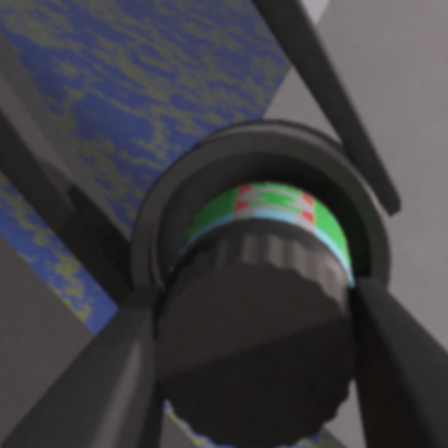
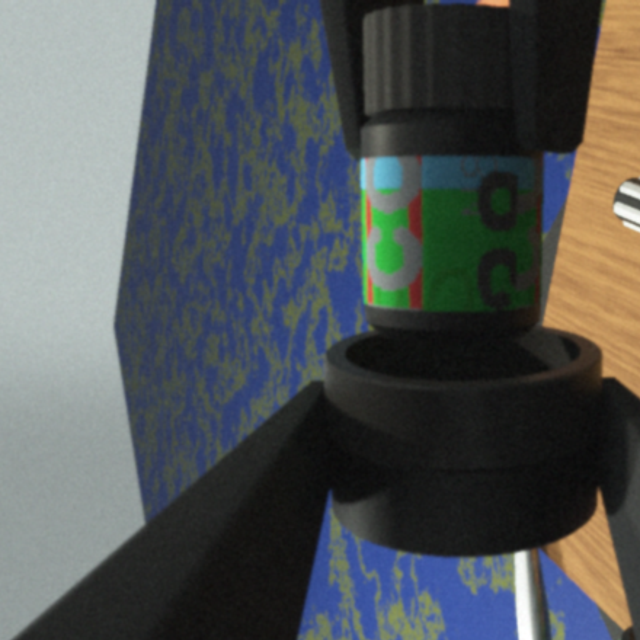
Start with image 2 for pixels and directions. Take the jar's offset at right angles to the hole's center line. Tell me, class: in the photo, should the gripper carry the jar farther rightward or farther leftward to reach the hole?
It should carry it farther rightward.

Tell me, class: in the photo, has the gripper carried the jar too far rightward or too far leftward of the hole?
It has carried it too far leftward.

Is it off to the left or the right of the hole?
left

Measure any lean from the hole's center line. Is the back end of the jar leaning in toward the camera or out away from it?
away

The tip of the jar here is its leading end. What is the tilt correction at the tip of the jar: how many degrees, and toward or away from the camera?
5° away from the camera

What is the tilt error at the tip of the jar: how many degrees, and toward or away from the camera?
5° toward the camera
